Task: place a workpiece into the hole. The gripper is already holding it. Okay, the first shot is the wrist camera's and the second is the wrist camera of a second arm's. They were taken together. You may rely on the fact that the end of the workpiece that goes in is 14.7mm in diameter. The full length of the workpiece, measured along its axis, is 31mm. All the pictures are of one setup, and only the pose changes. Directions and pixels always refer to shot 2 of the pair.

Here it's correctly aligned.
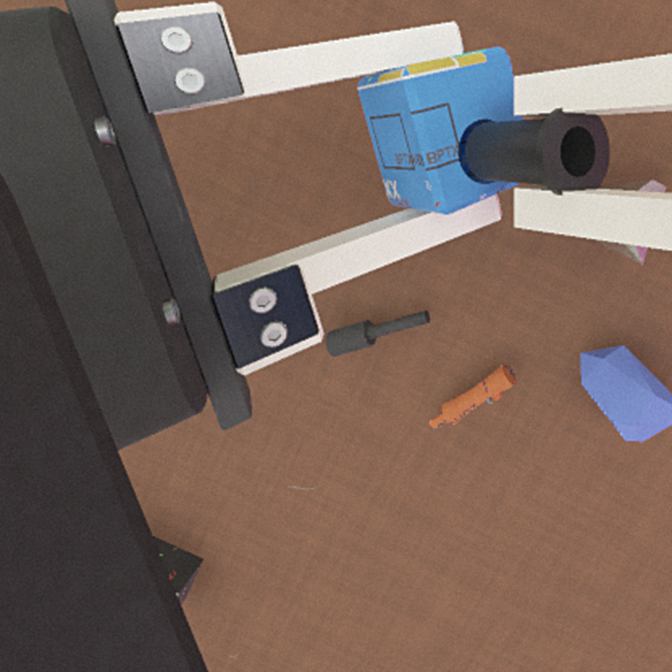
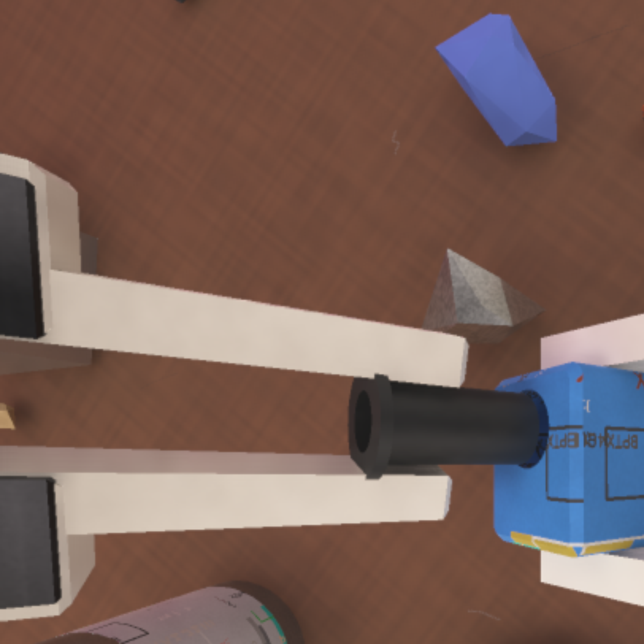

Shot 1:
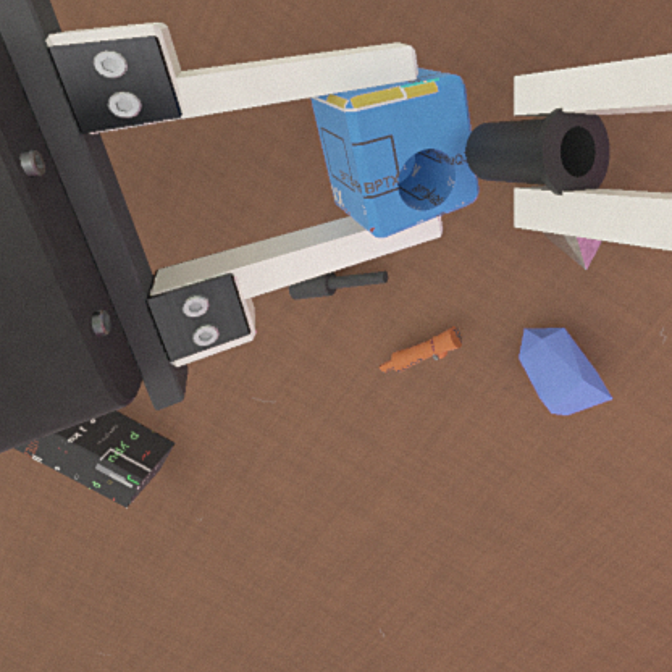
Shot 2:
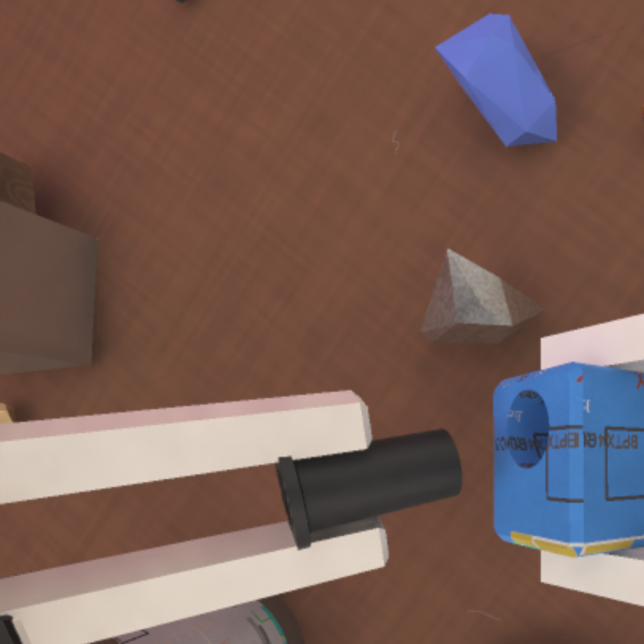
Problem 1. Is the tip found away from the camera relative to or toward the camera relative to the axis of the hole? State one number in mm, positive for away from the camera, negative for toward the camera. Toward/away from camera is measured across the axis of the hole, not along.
+12.0

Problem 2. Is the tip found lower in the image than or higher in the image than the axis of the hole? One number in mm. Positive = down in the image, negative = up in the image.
+7.4

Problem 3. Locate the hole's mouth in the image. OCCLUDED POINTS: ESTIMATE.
(526, 429)

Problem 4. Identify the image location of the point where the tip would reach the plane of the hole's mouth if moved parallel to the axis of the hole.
(497, 462)
